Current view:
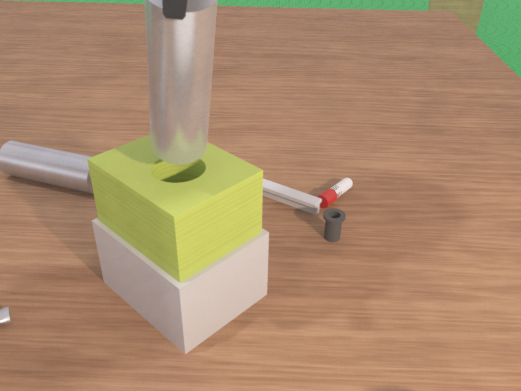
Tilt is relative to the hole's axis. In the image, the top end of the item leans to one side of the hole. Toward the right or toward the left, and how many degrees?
Toward the right, 4°
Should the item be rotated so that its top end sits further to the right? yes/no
no
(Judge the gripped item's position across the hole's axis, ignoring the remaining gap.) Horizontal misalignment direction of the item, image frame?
right
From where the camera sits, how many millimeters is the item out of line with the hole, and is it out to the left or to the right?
1.5 mm, to the right
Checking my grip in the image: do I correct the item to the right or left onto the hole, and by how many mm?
Left, 1.5 mm
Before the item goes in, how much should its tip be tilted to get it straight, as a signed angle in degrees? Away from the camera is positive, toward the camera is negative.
-17°
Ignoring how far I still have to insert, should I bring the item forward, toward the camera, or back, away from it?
I should bring it back.
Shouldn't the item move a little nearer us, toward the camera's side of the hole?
No
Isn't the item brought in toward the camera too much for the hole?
Yes
